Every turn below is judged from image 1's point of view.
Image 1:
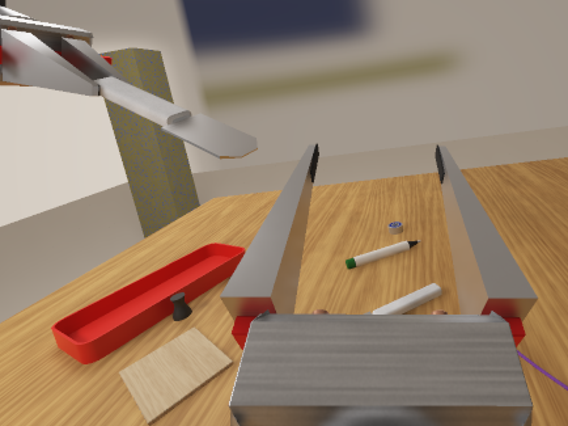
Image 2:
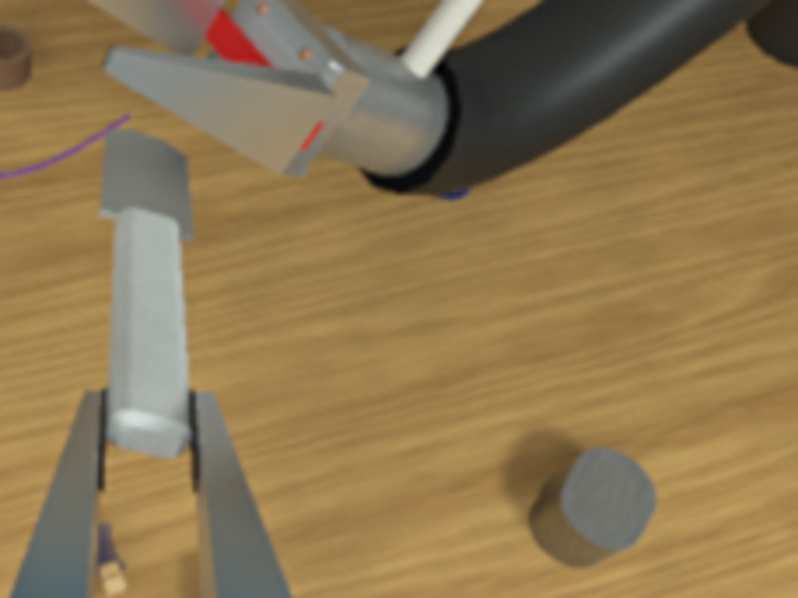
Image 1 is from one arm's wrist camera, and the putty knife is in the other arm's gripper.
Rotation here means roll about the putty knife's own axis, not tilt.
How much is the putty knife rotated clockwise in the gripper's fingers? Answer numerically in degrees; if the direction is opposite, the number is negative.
-18
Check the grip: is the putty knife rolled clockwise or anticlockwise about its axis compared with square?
anticlockwise
